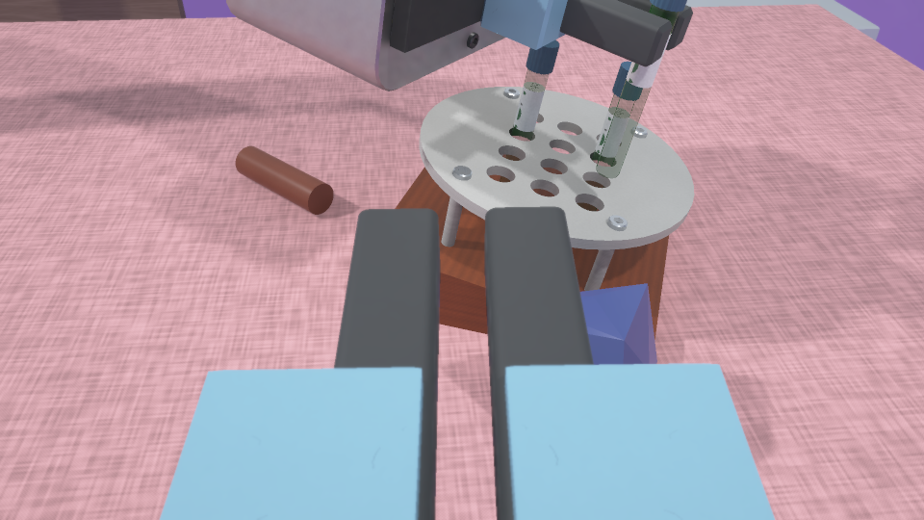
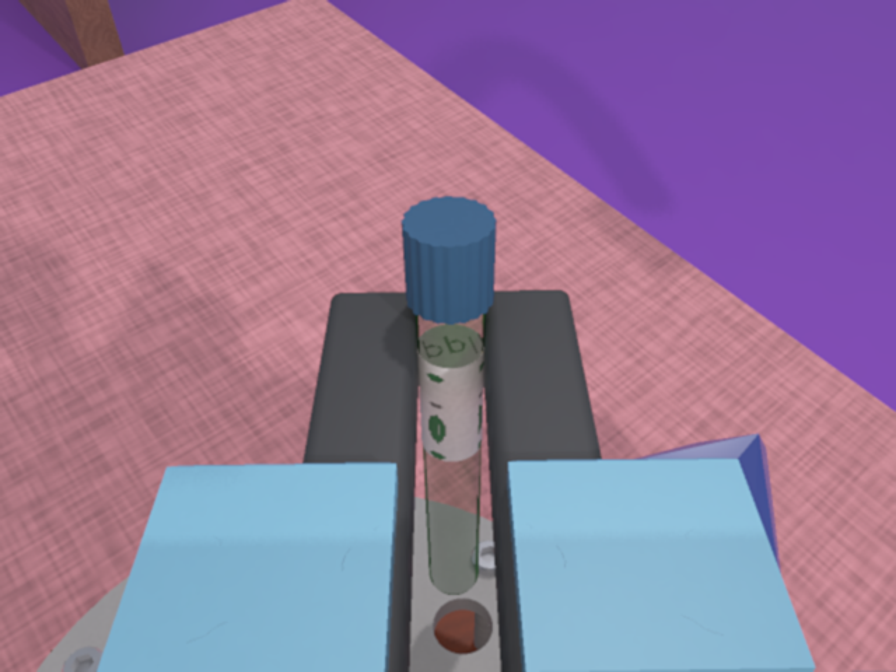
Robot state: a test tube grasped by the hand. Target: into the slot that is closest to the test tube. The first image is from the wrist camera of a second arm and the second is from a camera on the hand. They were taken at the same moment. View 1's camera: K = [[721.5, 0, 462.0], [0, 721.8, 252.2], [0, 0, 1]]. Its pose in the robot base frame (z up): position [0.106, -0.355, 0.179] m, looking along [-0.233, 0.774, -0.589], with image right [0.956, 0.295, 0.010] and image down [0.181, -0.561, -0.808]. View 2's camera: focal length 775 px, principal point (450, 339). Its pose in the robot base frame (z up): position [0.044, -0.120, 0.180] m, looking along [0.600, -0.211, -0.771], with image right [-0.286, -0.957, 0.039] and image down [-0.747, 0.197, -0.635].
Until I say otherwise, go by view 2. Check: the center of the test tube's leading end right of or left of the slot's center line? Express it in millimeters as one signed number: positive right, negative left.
-1.4
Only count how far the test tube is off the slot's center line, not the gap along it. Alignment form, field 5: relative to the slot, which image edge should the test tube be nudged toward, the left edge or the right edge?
Right edge
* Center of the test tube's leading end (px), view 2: (453, 575)
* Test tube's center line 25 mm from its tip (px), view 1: (630, 105)
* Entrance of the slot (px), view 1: (589, 202)
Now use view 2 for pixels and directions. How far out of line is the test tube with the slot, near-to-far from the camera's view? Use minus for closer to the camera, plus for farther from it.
+1.8 mm
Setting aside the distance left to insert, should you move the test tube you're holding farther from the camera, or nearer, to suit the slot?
Nearer
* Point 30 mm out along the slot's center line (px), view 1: (616, 126)
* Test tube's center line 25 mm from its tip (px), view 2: (452, 476)
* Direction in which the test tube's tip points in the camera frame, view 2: [0.01, 0.75, 0.66]
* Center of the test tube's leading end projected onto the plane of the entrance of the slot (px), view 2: (454, 615)
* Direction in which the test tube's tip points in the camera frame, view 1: [-0.17, 0.77, 0.62]
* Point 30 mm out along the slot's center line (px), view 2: (462, 520)
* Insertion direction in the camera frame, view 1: [-0.17, 0.77, 0.62]
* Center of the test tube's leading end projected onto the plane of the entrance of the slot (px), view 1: (595, 203)
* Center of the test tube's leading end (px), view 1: (606, 172)
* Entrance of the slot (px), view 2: (462, 625)
